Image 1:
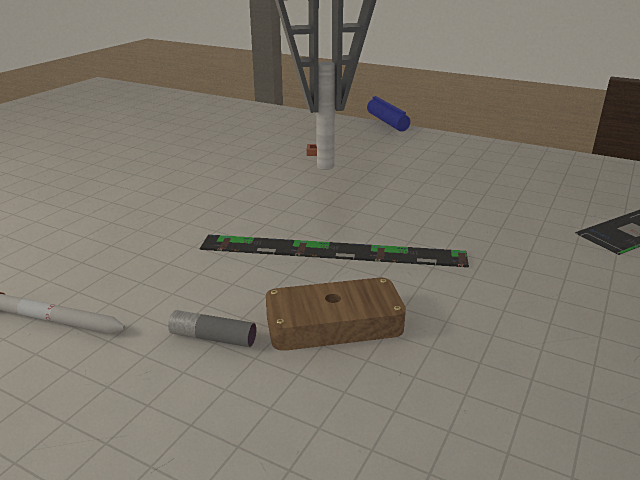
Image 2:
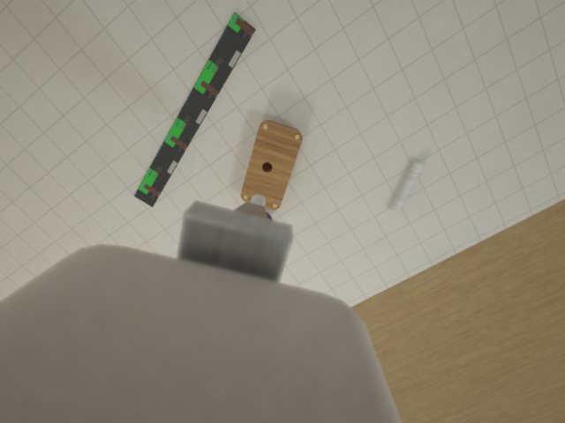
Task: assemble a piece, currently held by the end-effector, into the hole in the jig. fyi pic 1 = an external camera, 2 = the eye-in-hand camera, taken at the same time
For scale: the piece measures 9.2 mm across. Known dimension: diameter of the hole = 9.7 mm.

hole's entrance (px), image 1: [333, 298]
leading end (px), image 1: [325, 167]
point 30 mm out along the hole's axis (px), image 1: [333, 255]
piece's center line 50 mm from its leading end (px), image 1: [325, 71]
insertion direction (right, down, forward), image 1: [0.00, 0.87, 0.49]
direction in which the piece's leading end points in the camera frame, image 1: [0.00, 0.87, 0.49]
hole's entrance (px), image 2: [267, 167]
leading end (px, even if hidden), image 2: [258, 200]
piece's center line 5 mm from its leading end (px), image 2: [257, 203]
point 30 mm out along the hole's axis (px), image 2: [265, 174]
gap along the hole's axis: 85.4 mm
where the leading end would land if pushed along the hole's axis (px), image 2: [266, 172]
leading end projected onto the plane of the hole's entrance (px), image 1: [325, 299]

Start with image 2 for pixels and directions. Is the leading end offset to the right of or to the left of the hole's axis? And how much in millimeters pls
left, 0.9 mm

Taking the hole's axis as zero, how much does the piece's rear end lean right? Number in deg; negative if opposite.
0

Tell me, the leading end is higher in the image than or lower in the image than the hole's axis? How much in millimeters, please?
lower, 4.9 mm

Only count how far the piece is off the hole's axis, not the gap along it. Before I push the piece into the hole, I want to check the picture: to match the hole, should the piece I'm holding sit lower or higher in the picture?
higher
